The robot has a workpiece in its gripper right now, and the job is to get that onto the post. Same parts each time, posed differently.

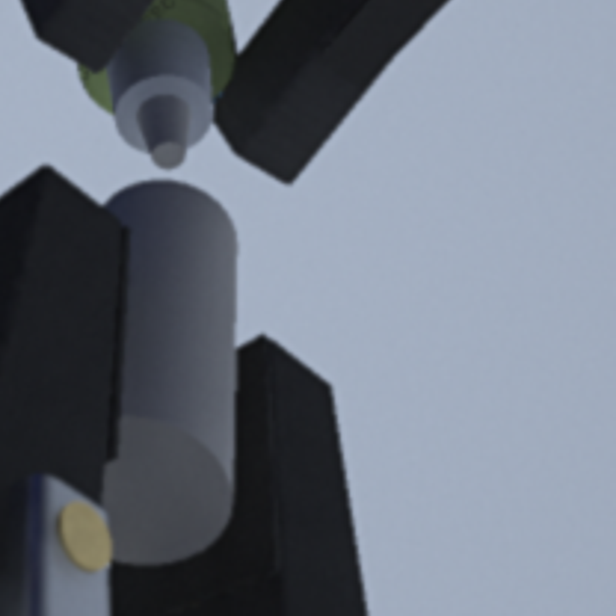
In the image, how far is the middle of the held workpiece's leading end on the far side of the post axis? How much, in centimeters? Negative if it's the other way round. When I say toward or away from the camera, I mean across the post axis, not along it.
+0.1

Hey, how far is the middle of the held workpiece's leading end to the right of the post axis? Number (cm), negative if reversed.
-0.2

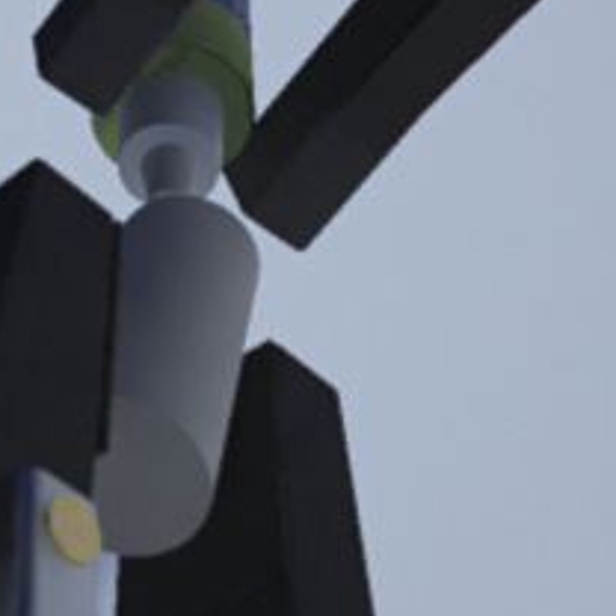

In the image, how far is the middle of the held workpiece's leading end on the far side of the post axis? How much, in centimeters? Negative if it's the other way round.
+0.3

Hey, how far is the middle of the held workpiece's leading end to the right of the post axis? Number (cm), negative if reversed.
+0.2

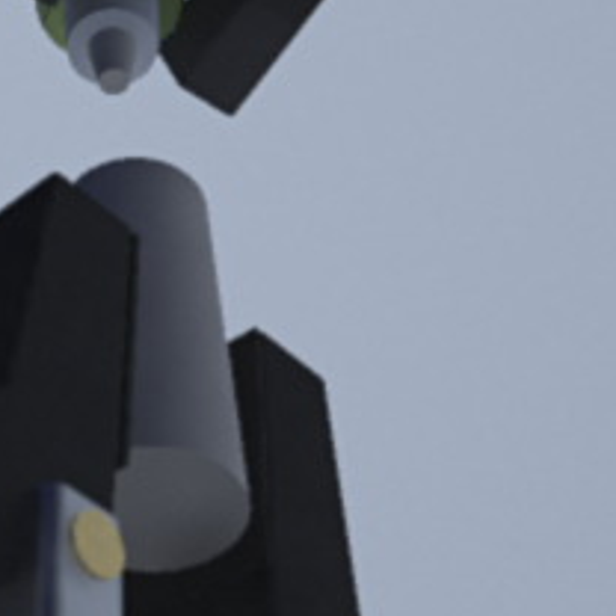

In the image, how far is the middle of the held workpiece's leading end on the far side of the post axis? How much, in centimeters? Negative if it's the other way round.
-0.1

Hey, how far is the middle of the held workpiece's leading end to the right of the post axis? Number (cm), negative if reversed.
+0.1

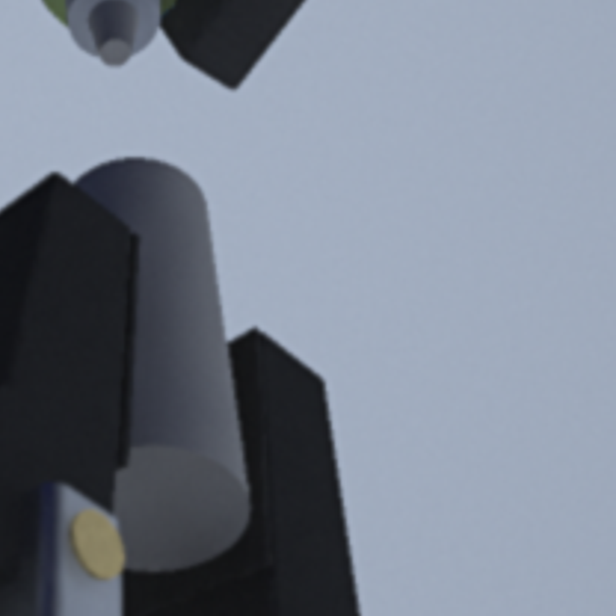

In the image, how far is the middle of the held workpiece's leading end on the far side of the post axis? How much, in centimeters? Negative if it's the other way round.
+0.3

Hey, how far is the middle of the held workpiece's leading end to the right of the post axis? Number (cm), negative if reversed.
+0.1

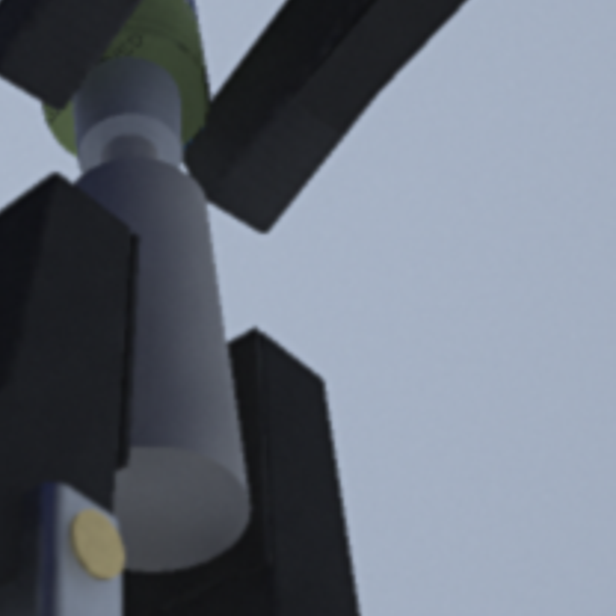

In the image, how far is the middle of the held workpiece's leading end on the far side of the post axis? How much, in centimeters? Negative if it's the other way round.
0.0

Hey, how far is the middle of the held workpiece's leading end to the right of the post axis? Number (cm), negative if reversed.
0.0

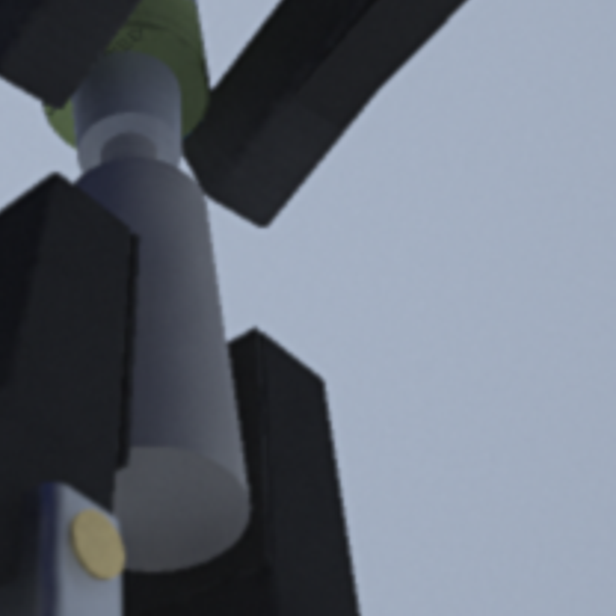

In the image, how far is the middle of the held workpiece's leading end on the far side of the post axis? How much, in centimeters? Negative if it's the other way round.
0.0

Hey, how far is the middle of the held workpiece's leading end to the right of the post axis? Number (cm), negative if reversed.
0.0

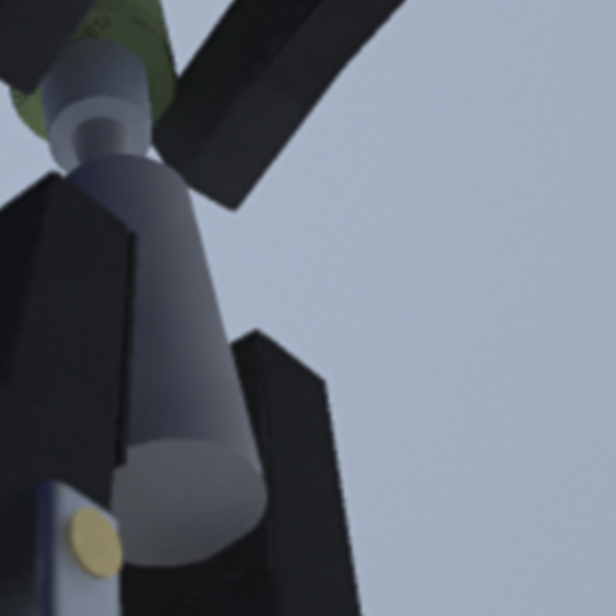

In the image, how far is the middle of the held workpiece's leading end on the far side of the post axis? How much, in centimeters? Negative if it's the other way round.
+0.1

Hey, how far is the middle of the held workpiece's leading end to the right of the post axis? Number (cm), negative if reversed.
+0.1

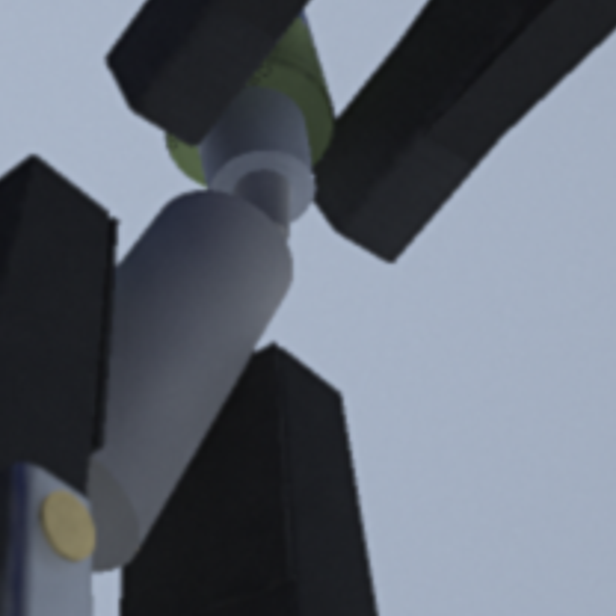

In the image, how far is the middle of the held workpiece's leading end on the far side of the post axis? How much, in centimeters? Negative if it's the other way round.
-0.2

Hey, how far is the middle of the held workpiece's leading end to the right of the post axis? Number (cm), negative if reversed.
-0.5
